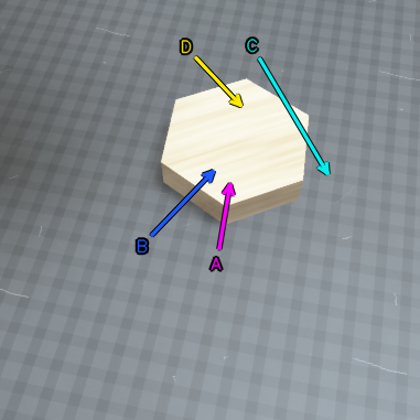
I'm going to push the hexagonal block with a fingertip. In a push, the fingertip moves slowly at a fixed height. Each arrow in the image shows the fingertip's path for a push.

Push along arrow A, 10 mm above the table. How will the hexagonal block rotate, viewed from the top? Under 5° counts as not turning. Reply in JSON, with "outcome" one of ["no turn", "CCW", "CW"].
{"outcome": "no turn"}
